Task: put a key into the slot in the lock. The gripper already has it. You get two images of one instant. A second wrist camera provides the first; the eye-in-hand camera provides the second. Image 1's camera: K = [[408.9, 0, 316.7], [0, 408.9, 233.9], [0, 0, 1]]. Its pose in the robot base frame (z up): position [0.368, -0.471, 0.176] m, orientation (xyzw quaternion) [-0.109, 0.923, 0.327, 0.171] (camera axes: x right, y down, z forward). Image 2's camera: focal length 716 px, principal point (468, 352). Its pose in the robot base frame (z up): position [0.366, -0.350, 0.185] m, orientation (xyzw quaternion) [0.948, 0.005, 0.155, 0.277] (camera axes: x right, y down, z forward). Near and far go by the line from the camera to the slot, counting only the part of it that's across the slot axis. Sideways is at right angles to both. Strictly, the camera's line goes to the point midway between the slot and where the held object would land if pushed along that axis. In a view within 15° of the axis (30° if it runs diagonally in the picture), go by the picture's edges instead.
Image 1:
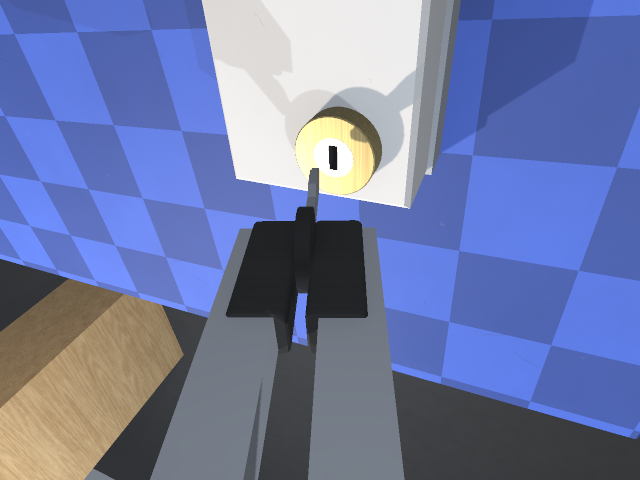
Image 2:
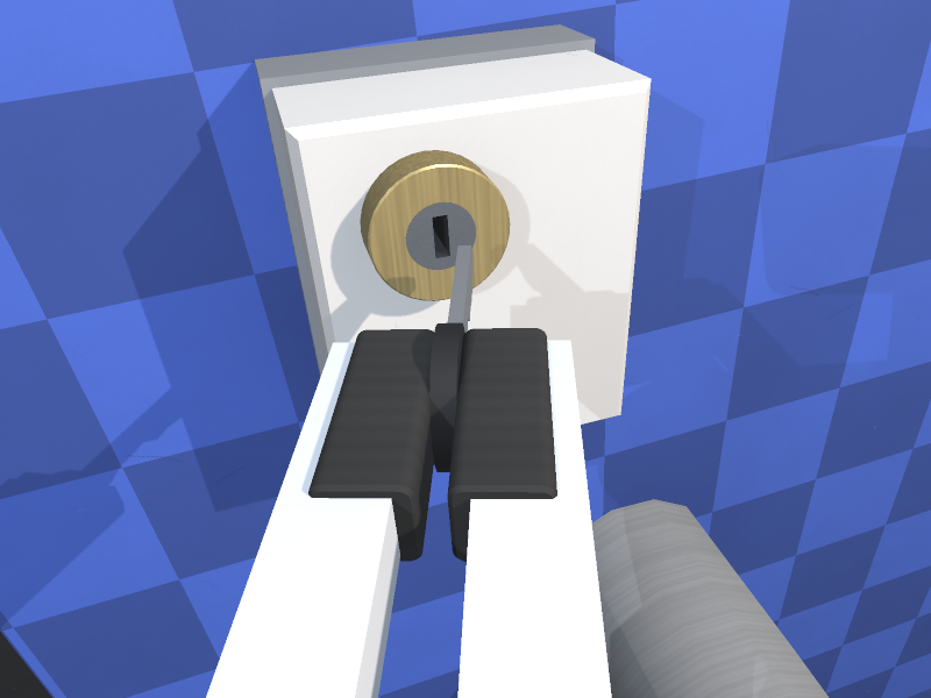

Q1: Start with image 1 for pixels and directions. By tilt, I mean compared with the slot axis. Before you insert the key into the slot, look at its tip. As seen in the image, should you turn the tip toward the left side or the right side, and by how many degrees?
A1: The right side, 15 degrees
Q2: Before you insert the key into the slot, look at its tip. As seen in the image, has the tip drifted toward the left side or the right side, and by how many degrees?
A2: The left side, 15 degrees
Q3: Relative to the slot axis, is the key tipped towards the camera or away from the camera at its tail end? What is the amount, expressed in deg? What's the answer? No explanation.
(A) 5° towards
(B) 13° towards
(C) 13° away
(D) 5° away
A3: B
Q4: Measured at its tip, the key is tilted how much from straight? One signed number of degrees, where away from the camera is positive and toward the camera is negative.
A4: +13°
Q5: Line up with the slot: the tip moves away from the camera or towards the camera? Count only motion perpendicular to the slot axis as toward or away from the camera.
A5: Towards
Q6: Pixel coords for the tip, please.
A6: (315, 171)
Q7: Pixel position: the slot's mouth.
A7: (333, 158)
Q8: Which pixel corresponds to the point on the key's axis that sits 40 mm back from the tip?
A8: (306, 250)
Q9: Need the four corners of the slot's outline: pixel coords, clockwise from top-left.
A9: (328, 145), (337, 146), (337, 170), (329, 169)
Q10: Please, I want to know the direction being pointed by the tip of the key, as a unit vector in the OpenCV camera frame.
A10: [0.05, -0.58, 0.81]
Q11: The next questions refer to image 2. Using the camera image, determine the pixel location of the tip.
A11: (466, 257)
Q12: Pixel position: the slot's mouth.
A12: (441, 236)
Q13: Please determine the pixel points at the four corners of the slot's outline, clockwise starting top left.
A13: (432, 217), (447, 214), (450, 255), (435, 258)
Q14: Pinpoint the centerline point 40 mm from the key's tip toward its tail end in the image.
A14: (450, 398)
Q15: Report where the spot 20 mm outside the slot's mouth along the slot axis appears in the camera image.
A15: (472, 284)
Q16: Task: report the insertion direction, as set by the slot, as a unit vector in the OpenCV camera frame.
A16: [-0.29, -0.53, 0.80]
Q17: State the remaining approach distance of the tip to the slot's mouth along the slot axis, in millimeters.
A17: 10.3 mm
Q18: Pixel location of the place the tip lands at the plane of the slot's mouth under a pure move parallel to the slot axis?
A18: (451, 235)
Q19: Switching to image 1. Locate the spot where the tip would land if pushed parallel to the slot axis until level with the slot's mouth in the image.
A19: (327, 157)
